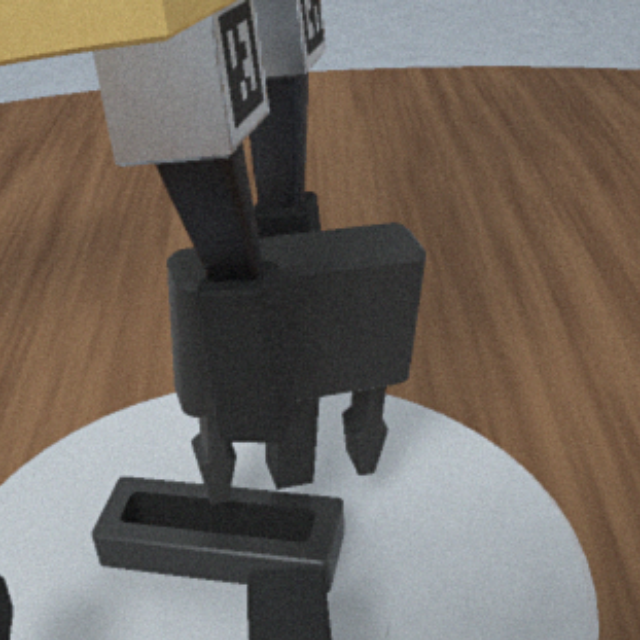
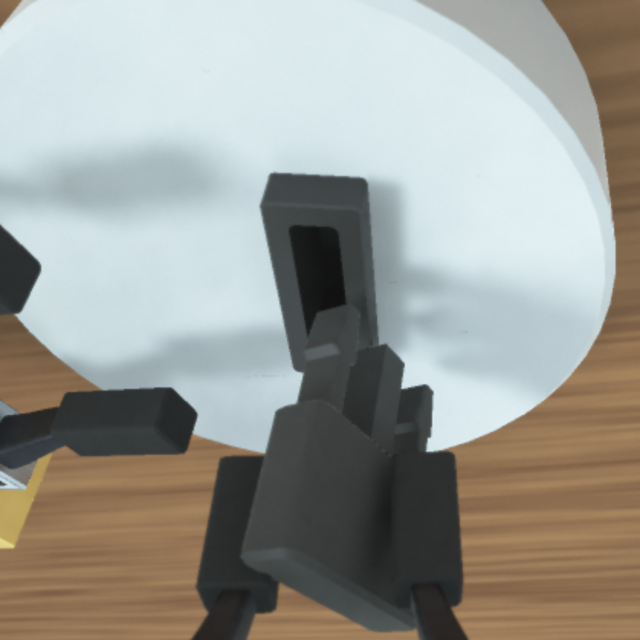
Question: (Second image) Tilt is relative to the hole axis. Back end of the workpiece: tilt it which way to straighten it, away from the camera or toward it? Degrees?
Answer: Toward the camera, 6°
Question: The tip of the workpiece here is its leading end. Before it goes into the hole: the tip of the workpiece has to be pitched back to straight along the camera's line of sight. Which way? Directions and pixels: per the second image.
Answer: Away from the lens
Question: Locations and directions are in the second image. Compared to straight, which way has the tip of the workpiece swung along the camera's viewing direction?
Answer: Toward the camera
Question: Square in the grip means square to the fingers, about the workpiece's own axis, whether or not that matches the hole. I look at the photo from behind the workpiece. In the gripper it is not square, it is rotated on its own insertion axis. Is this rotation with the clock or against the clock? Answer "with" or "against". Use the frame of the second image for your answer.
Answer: against
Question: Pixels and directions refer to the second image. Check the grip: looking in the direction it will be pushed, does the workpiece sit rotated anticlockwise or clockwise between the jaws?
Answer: It sits rotated anticlockwise between the jaws.
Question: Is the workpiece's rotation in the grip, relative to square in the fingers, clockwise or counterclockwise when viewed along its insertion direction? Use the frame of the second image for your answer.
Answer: Counterclockwise
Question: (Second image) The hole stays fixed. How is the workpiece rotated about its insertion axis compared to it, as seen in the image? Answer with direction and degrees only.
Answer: counterclockwise 28 degrees
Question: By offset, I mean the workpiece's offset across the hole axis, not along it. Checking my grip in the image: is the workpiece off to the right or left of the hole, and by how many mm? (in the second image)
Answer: Right, 10.8 mm
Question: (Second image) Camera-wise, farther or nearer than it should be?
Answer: Farther
